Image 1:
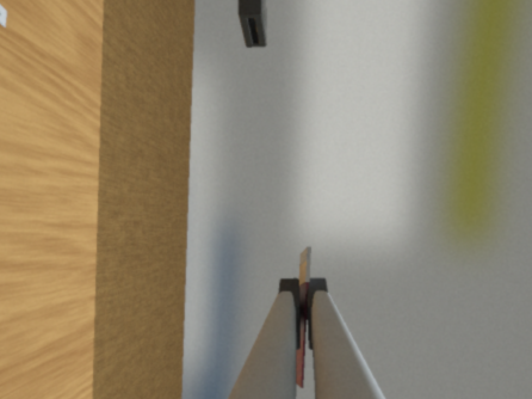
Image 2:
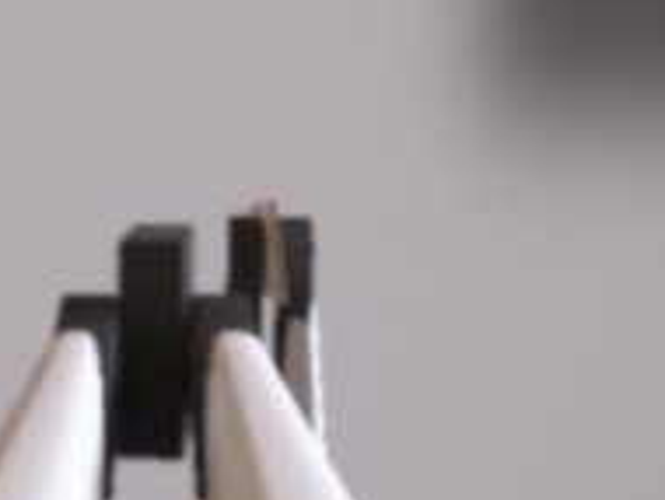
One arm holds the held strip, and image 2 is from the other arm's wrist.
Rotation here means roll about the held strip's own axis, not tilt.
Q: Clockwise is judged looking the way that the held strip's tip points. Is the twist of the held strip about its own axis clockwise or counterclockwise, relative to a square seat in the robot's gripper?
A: Clockwise

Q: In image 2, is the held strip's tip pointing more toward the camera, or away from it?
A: Toward

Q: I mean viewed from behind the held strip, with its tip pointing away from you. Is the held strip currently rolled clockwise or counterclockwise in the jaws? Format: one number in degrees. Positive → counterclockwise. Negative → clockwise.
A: -7

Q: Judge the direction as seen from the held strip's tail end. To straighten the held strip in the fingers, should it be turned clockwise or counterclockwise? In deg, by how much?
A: Counterclockwise, 7°
